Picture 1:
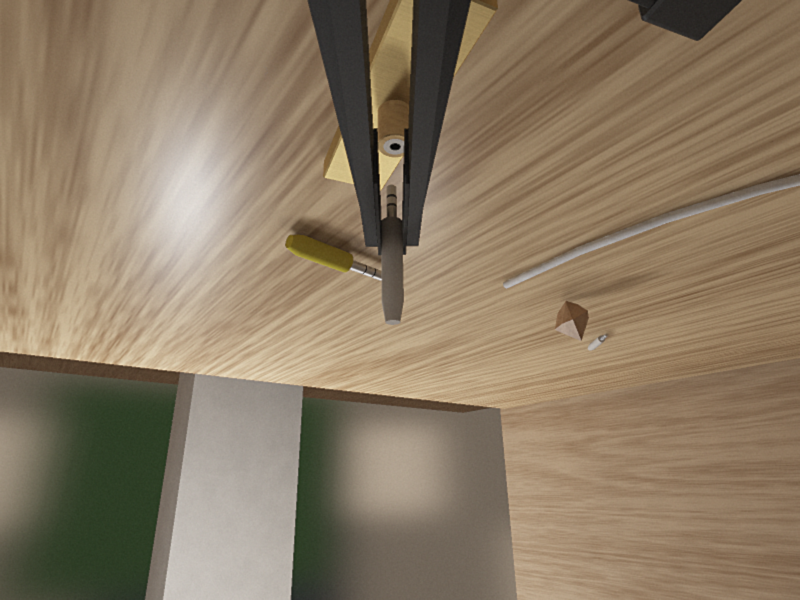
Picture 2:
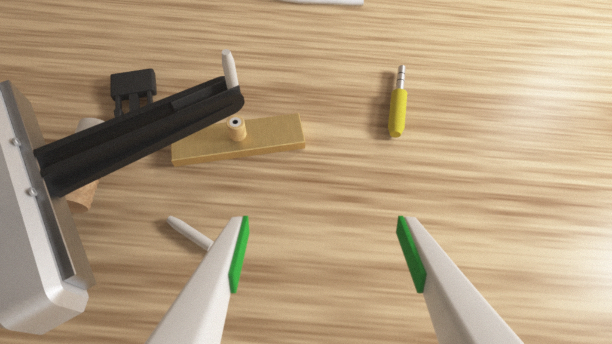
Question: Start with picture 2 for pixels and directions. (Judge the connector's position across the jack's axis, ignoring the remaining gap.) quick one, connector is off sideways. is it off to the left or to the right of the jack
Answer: to the right
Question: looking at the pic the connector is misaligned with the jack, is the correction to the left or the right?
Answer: to the left
